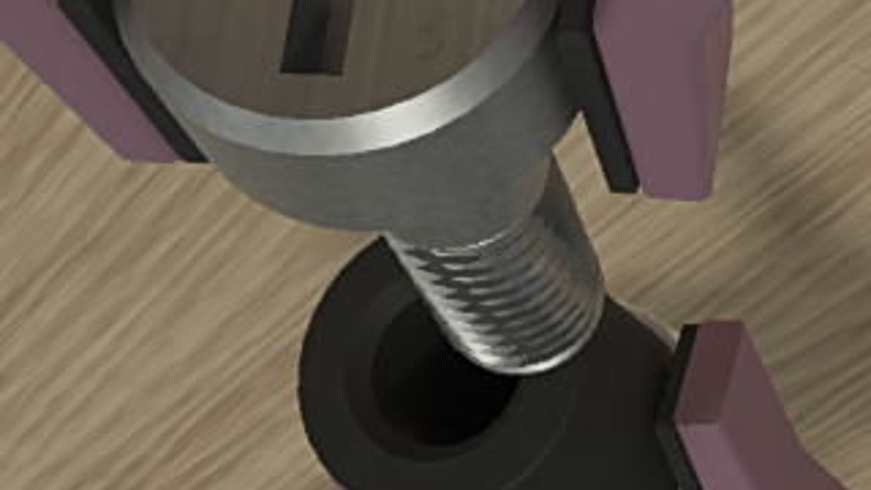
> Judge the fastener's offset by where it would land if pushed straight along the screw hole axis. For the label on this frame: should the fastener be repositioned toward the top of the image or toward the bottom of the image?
Bottom

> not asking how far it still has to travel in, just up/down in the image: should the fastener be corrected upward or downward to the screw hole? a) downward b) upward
a

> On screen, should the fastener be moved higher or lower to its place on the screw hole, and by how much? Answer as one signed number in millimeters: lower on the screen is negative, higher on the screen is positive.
-1.9 mm

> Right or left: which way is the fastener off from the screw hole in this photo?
It's off to the right.

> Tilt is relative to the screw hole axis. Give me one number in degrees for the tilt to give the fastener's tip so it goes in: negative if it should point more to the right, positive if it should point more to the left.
-12°

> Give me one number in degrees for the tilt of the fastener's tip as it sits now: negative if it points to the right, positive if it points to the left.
+12°

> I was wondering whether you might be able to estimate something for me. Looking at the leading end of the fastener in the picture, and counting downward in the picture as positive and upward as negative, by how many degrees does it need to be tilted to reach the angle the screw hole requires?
-6°

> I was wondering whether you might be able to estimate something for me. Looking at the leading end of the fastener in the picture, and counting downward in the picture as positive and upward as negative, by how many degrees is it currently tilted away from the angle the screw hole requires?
+6°
